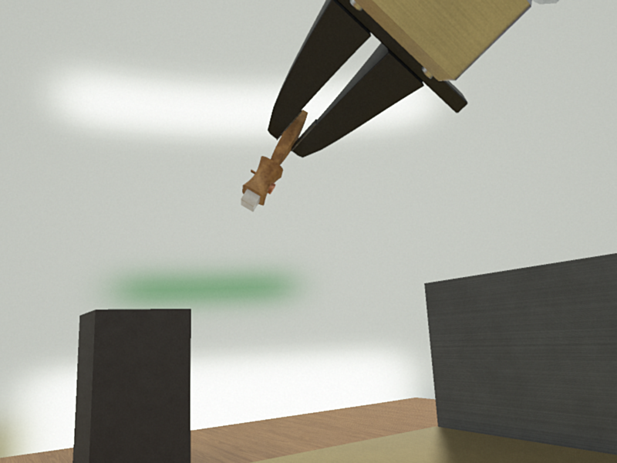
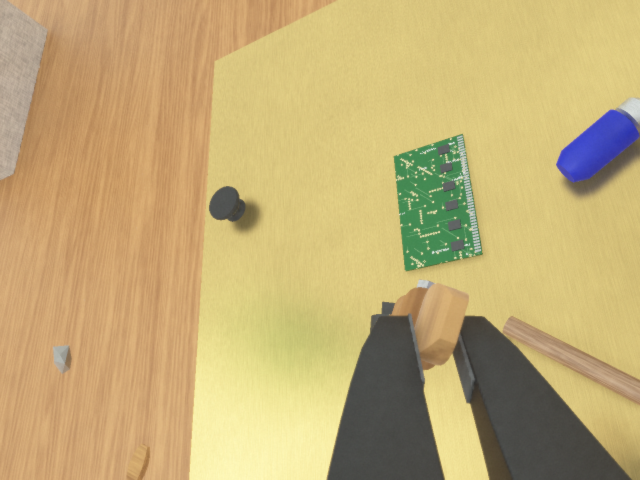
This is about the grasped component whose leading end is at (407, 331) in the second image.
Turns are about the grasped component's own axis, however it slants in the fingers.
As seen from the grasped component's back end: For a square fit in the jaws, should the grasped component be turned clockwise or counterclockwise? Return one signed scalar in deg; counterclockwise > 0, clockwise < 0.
20
